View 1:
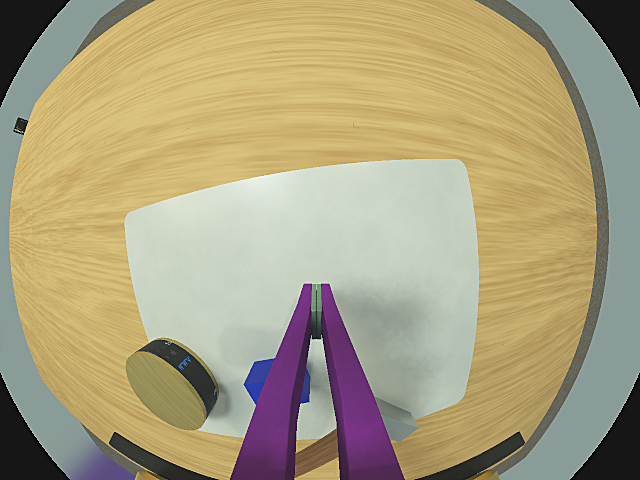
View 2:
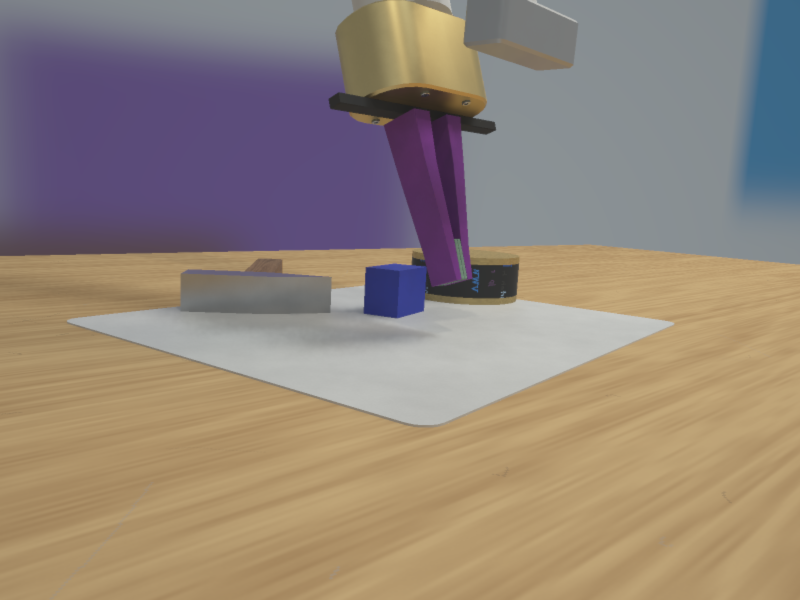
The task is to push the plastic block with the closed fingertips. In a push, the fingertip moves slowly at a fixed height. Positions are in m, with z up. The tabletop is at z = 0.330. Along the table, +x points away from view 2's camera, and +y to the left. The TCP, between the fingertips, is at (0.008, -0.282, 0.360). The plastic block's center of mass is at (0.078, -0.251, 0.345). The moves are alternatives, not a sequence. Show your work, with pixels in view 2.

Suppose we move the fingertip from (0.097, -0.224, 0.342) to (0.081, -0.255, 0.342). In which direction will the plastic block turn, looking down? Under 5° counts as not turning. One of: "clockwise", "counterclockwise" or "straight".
Center of mass: (395, 289)
Path: (357, 289) to (401, 294)
Looking along the push, its line passes 0.005 m left of the center of mass.
Pushing on the left turns it clockwise.
Answer: clockwise

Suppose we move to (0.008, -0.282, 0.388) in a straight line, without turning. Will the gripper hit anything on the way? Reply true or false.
Path of the gripper's tip: (451, 282) to (455, 233)
Height above the table: 0.030 m to 0.058 m
Nothing is in the way.
Answer: false
